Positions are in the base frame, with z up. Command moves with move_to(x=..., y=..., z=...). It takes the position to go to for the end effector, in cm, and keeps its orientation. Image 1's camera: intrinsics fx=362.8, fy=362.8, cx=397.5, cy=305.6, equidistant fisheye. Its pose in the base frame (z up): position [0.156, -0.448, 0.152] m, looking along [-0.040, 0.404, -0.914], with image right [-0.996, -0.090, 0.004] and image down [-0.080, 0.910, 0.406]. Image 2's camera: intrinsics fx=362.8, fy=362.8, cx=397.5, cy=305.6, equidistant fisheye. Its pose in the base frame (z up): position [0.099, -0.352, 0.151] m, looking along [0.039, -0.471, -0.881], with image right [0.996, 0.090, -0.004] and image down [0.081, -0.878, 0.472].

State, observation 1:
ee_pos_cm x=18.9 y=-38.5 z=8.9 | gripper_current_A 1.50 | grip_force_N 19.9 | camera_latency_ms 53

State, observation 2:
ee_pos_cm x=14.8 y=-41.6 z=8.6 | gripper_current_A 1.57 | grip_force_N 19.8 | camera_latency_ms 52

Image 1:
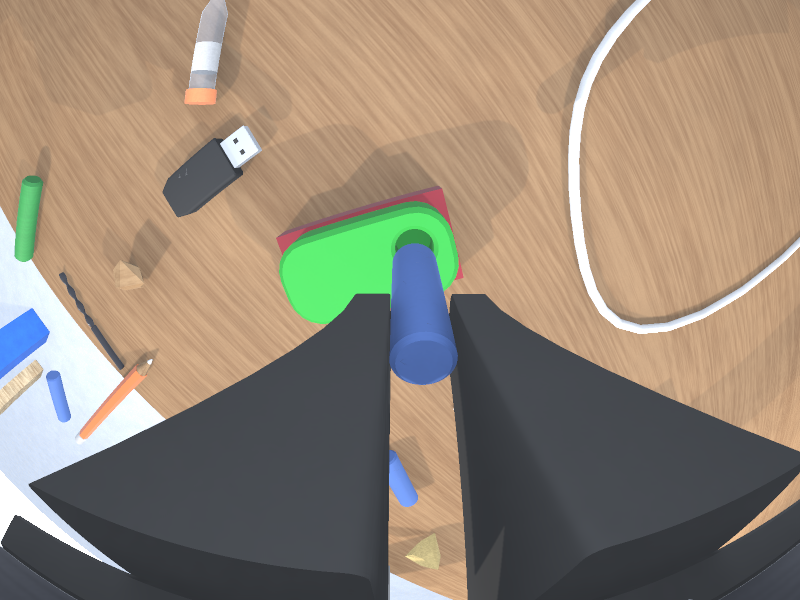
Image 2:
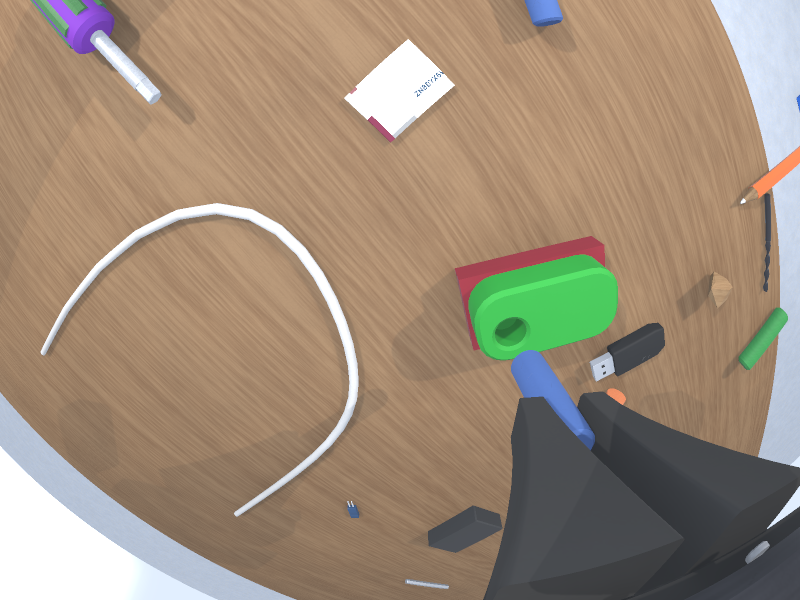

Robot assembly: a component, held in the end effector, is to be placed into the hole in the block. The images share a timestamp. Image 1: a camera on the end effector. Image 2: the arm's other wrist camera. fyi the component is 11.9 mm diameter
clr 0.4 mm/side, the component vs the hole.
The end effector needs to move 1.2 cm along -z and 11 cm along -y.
move_to(x=14.8, y=-52.6, z=7.4)

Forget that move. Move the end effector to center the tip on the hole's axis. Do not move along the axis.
move_to(x=14.7, y=-41.5, z=8.6)
